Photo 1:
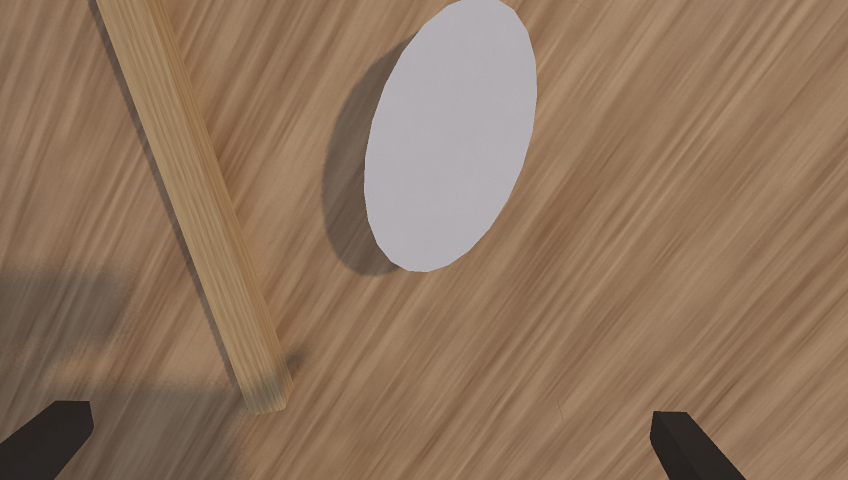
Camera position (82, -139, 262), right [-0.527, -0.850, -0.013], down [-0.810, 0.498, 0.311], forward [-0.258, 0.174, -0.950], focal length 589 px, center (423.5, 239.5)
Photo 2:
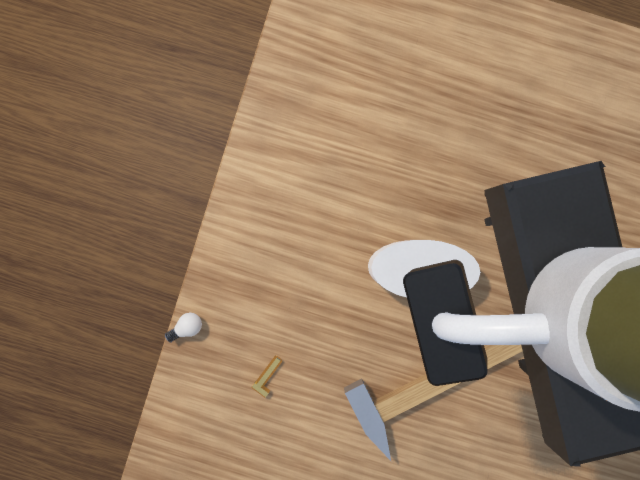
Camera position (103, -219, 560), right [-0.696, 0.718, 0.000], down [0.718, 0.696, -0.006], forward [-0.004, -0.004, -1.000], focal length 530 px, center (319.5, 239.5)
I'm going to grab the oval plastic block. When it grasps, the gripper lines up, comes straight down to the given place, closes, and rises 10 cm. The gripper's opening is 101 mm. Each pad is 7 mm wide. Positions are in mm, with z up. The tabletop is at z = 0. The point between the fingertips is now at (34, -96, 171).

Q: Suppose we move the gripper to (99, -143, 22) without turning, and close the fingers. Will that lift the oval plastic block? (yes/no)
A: no

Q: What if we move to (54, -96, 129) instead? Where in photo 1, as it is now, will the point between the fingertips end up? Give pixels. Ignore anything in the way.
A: (342, 253)

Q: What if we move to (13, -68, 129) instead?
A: (340, 429)
